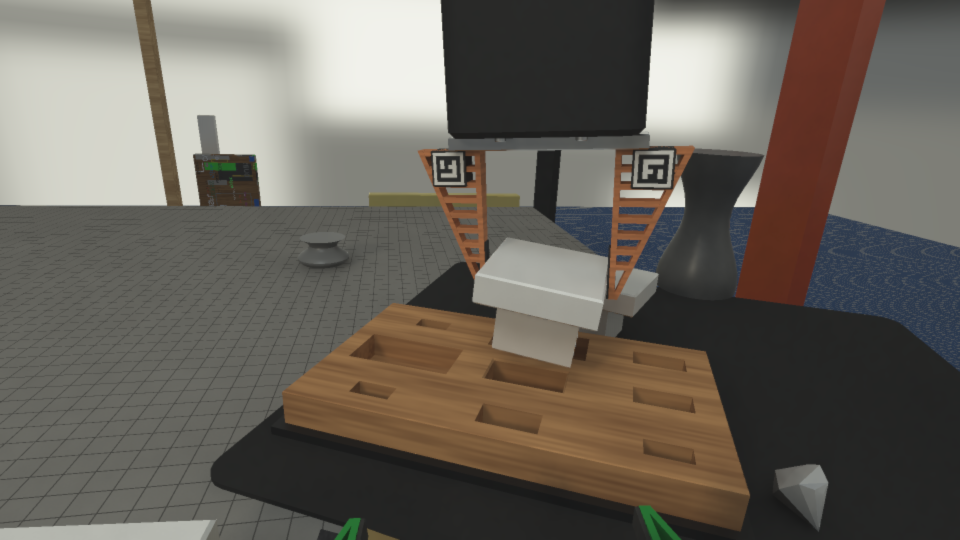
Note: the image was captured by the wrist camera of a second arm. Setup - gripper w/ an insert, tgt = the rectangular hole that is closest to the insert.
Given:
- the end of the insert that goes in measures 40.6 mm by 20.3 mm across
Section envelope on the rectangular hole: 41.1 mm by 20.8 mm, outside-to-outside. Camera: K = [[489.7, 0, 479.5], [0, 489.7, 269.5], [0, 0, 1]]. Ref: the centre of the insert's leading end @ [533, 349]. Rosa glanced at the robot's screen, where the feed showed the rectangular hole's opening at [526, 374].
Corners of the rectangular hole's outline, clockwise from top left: [494, 358], [567, 371], [562, 392], [484, 377]
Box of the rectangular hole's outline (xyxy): [484, 358, 567, 392]
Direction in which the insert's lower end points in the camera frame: [-0.11, 0.91, 0.39]
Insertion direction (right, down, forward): [-0.04, 0.95, 0.32]
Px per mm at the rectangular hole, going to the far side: 1.0
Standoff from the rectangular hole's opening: 15 mm
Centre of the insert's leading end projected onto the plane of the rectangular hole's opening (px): [531, 374]
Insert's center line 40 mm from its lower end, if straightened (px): [539, 277]

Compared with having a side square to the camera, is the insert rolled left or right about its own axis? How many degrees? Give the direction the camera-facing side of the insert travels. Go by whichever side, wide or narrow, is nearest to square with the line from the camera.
Left, 6 degrees

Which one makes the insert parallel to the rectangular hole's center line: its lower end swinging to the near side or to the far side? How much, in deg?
Near side, 4 degrees

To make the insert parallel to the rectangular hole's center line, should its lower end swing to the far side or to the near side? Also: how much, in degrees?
Near side, 4 degrees

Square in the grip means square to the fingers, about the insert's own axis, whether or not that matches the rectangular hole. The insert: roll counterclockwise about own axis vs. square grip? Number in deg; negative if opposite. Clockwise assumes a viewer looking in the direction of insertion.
0
